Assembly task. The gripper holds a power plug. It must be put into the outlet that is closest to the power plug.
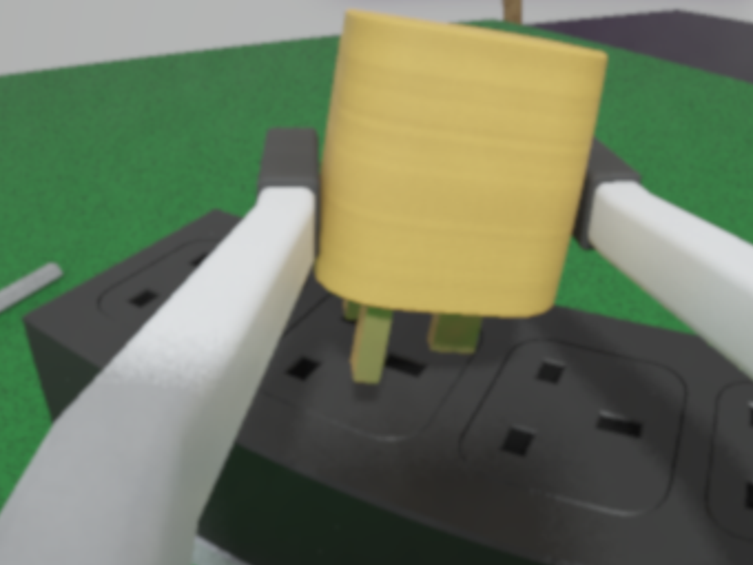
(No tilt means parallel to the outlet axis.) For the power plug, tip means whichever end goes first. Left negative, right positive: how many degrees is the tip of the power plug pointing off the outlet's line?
-7°
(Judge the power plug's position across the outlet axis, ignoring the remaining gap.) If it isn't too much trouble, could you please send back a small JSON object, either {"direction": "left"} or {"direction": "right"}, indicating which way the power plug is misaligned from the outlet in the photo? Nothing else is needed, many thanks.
{"direction": "right"}
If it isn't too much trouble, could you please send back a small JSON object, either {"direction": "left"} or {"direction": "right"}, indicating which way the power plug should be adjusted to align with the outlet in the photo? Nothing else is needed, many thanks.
{"direction": "left"}
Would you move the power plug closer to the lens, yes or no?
No
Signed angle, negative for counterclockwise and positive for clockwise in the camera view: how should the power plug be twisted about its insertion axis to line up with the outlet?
33°
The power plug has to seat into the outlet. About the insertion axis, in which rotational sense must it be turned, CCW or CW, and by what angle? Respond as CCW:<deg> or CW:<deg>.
CW:33
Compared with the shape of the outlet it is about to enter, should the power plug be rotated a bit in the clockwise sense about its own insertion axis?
Yes
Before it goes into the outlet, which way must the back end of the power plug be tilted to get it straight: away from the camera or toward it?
The back end must be tilted 9° toward the camera.
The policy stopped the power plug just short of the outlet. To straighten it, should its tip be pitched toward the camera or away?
Its tip should be pitched away from the camera.
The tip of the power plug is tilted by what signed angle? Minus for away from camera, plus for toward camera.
+9°
